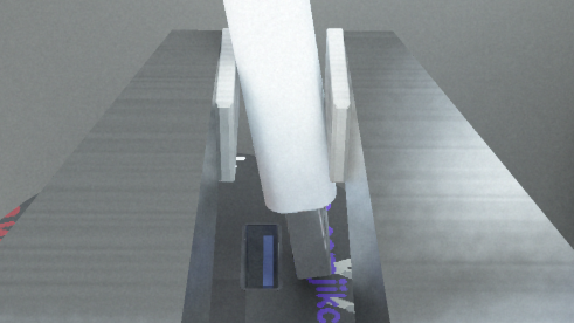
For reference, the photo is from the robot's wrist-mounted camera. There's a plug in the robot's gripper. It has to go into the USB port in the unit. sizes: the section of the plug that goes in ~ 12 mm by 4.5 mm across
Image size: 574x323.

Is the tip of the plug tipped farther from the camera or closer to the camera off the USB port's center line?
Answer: closer
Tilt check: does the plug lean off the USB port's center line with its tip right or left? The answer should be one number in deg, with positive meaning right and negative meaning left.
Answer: 9.4
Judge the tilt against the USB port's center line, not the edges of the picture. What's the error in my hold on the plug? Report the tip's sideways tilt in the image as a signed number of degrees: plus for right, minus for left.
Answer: 9.4°
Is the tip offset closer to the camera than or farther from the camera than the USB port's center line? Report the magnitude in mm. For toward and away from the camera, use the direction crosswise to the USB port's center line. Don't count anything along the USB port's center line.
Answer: 1.0 mm closer
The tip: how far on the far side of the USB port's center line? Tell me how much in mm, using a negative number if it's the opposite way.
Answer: -1.0
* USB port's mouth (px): (261, 255)
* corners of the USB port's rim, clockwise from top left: (245, 225), (278, 225), (279, 288), (243, 288)
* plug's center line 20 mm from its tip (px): (291, 125)
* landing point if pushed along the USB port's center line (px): (312, 261)
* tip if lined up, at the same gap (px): (261, 241)
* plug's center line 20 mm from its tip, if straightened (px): (317, 128)
